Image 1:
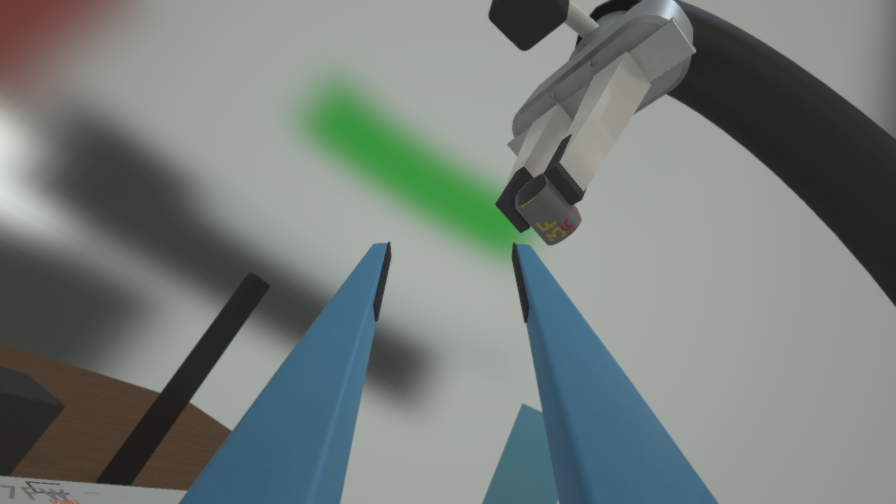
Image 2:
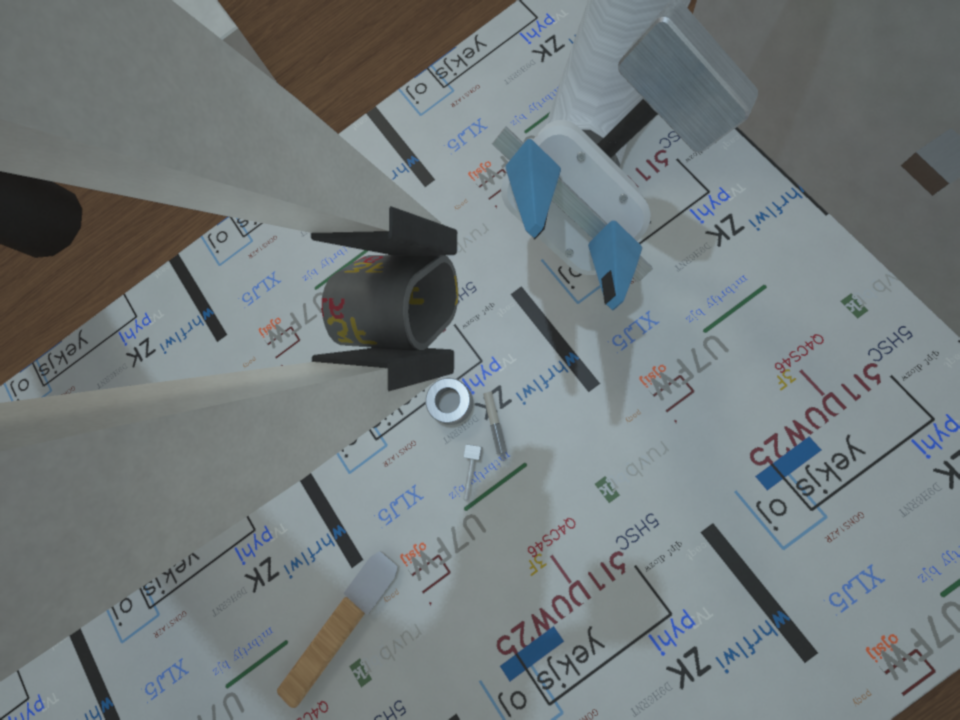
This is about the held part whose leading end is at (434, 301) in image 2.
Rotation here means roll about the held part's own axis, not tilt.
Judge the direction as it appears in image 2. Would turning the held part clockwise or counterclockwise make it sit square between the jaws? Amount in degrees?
Clockwise, 23.1 degrees
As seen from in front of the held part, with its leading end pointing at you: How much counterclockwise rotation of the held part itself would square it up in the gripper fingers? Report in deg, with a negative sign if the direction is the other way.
-23.1
